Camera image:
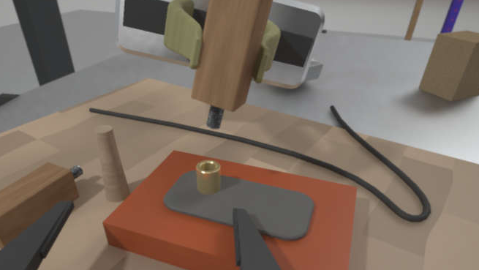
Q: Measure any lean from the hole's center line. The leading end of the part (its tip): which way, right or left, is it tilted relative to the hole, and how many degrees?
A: Left, 13°

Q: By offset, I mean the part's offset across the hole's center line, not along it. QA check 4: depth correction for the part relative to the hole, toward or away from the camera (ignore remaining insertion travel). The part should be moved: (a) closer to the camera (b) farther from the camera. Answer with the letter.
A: b

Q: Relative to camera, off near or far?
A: Near

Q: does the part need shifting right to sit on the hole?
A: no

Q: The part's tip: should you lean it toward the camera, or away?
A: away

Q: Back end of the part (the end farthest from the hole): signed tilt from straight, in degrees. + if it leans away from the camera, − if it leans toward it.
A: 4°

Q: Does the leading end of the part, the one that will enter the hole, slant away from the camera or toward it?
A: toward
